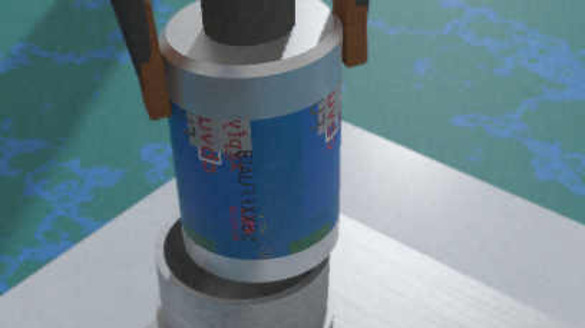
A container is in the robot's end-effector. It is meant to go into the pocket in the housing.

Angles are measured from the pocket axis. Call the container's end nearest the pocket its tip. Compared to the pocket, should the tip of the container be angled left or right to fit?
Left.

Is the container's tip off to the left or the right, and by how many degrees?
The right, 2°

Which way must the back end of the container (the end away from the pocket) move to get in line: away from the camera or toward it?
Toward it

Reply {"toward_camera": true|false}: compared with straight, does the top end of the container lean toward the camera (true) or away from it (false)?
{"toward_camera": false}
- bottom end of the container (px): [261, 238]
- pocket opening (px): [242, 244]
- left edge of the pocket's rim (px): [163, 247]
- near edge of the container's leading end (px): [263, 282]
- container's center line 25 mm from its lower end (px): [256, 161]
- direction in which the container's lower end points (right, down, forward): [0.09, 0.70, 0.71]
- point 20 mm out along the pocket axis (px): [240, 186]
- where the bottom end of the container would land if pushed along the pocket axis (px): [261, 241]
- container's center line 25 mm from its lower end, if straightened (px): [260, 163]
